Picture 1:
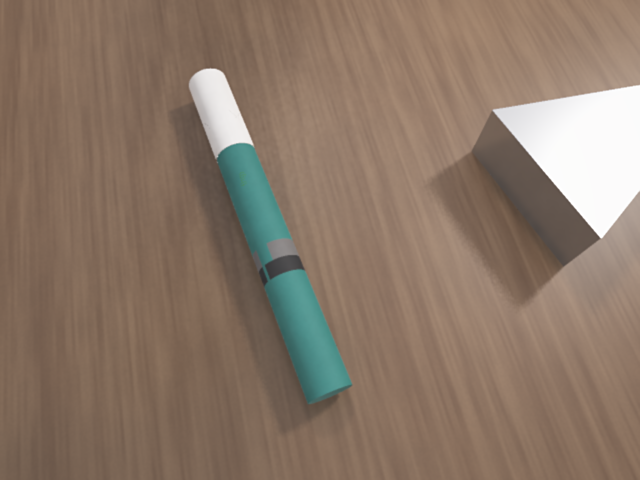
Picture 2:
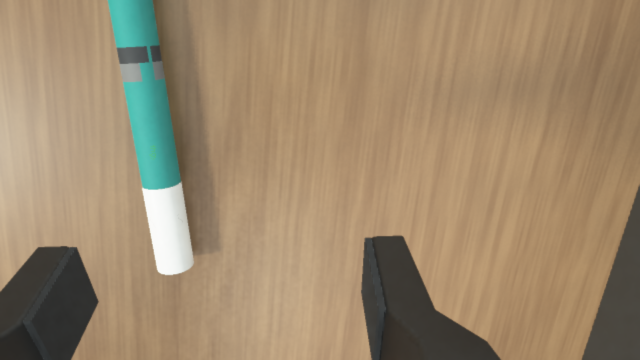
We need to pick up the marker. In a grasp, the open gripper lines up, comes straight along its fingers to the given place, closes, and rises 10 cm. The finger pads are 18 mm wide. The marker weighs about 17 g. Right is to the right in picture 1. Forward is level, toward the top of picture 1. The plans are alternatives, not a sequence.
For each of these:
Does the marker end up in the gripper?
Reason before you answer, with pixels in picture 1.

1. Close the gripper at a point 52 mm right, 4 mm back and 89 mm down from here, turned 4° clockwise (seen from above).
Open fingertips: (183, 231) and (350, 190)
Their height above the table: 10 mm
Way in: clear.
The fingers overlap it by 8 mm from their tips.
Width at the pads: 15 mm
Once gripped, the pads press on it about 10° from head-on.
Weight: about 17 g
Center of mass: (260, 216)
The pads can hold that.
Answer: Yes.

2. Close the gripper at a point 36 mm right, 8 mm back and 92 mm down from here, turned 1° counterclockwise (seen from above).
Open fingertips: (140, 250) and (304, 195)
Their height above the table: 7 mm
Way in: clear.
The fingers overlap it by 11 mm from their tips.
Width at the pads: 15 mm
Once gripped, the pads press on it head-on.
Weight: about 17 g
Center of mass: (260, 216)
The pads can hold that.
Answer: Yes.

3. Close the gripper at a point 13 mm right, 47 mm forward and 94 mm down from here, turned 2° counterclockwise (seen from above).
Open fingertips: (107, 132) and (254, 87)
Their height above the table: 5 mm
Way in: clear.
The fingers overlap it by 12 mm from their tips.
Width at the pads: 17 mm
Once gripped, the pads press on it head-on.
Weight: about 17 g
Center of mass: (260, 216)
The pads can hold that.
Answer: Yes.

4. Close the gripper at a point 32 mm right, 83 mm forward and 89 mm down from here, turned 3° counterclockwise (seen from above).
Open fingertips: (160, 58) and (297, 16)
Their height above the table: 11 mm
Way in: clear.
Between the pads: nothing. They close 10 mm to the side of it.
Answer: No.

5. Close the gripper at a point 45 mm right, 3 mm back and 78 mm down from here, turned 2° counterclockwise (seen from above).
Open fingertips: (157, 224) and (328, 164)
Their height above the table: 22 mm
Way in: clear.
Between the pads: nothing. They close 3 mm short of it.
Answer: No.
